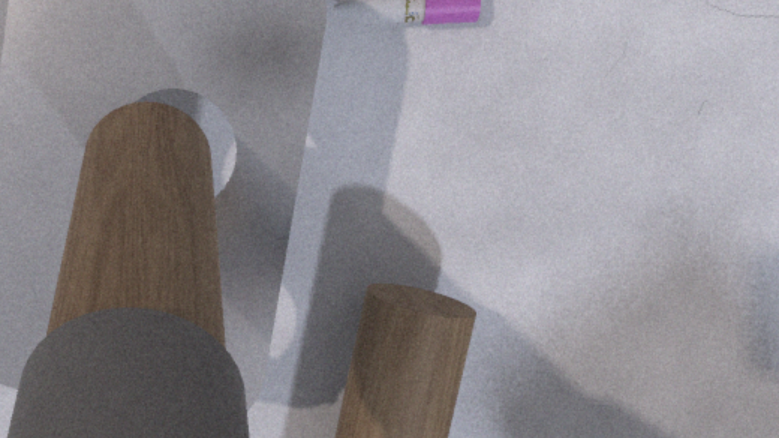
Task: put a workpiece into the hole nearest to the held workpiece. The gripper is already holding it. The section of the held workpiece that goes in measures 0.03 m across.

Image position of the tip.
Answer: [147, 160]

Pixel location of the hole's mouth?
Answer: [173, 151]

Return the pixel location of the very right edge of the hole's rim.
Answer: [236, 152]

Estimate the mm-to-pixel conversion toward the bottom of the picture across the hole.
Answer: 4.0

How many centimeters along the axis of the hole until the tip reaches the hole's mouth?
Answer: Unclear from nearly end-on: probably 0.80 to 3.20 cm. A look from the side would settle it.

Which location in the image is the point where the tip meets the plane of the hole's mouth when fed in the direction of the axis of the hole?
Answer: [153, 155]

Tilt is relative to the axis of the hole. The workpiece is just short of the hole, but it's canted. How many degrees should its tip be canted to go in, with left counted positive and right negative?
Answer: -5°

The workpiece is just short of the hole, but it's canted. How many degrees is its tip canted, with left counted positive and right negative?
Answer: +5°

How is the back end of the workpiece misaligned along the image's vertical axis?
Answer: Tilted down

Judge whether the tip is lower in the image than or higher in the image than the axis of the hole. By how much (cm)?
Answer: 0.10 cm lower
